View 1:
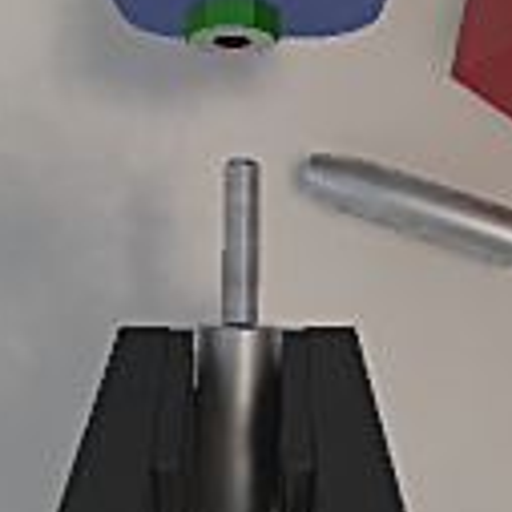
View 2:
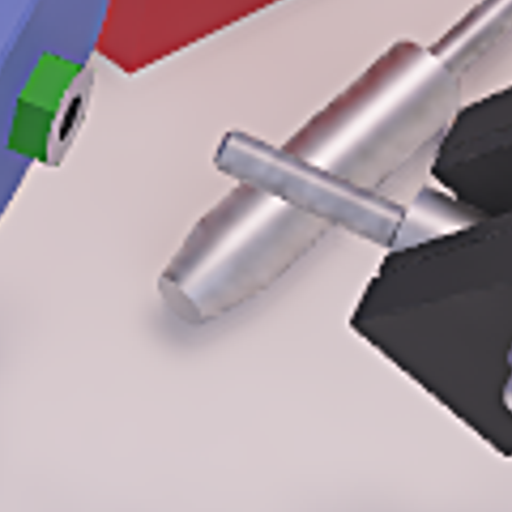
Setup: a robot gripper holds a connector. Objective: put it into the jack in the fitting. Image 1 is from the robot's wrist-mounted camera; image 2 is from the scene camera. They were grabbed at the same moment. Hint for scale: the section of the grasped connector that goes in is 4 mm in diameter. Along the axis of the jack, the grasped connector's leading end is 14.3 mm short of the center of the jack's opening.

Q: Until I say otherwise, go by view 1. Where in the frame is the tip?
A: (242, 160)
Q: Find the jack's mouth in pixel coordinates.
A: (232, 41)
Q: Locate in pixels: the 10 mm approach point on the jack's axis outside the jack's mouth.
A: (231, 128)
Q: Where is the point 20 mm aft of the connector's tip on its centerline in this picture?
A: (239, 345)
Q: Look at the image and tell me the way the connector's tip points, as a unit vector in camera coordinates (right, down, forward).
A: [0.02, -1.00, 0.02]
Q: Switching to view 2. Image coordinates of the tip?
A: (220, 146)
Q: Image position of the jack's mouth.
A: (69, 116)
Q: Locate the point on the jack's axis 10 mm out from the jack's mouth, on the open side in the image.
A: (170, 156)
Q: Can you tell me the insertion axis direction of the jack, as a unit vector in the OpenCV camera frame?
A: [-0.91, -0.36, 0.23]
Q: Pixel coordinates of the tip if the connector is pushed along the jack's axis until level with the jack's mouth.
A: (75, 89)
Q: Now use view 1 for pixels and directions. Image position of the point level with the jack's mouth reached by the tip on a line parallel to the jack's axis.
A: (243, 33)
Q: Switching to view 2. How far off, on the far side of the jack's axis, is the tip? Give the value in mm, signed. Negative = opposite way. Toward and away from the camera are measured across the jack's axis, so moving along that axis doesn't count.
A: -1.6
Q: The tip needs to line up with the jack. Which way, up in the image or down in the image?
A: Down
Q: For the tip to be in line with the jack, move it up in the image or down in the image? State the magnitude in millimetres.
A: 2.5 mm down
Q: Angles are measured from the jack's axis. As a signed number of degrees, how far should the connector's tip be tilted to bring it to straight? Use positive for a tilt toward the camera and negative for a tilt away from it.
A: -4°
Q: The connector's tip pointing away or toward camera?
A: toward
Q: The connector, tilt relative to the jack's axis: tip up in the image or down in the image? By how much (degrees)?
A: 3° up
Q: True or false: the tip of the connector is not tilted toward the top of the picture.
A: False
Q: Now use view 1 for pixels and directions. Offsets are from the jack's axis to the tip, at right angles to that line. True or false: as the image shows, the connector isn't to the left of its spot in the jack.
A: True
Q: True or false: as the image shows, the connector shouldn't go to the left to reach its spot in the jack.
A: False
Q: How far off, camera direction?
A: 2.7 mm too close to the camera.
